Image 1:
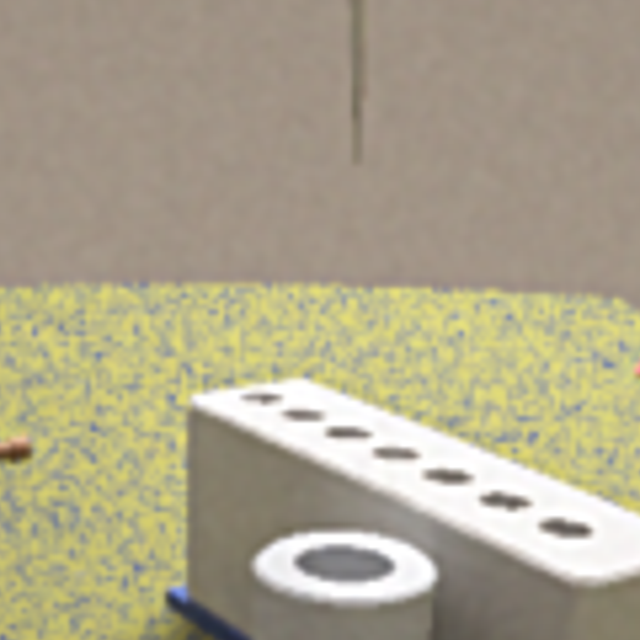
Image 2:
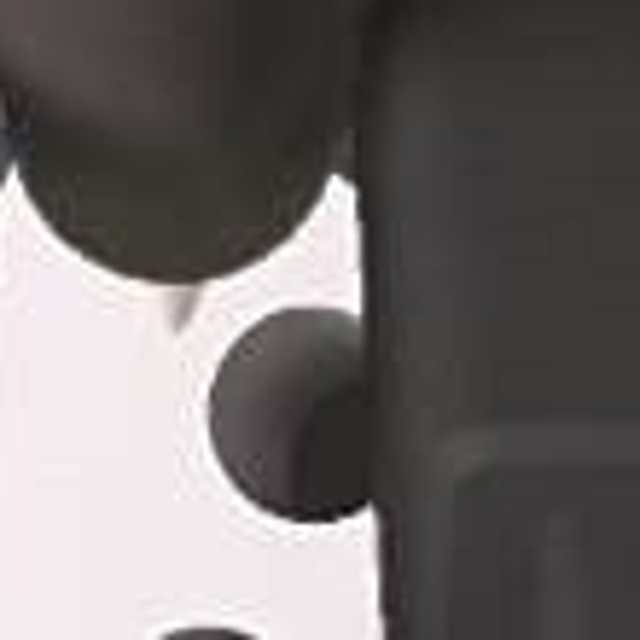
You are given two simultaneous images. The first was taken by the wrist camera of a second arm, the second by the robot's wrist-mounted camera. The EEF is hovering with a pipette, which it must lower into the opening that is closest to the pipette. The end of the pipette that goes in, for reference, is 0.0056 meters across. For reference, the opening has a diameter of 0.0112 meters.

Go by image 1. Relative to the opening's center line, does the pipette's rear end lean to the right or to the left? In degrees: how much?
Left, 3°
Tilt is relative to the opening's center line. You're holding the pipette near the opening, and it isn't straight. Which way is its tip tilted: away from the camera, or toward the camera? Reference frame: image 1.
away
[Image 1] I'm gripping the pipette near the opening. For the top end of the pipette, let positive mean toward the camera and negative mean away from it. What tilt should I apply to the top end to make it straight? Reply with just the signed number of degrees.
-6
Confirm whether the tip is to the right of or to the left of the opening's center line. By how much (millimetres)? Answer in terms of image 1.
Left, 0.8 mm
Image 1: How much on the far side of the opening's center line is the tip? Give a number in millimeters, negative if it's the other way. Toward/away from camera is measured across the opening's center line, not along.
0.4
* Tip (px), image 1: (358,164)
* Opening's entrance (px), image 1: (347,433)
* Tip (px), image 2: (174,319)
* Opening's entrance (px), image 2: (312,413)
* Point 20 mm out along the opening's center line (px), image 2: (275,382)
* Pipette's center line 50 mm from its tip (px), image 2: (174,100)
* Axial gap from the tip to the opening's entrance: 60.2 mm
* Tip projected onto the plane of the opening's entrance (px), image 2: (313,431)
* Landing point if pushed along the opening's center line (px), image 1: (344,432)
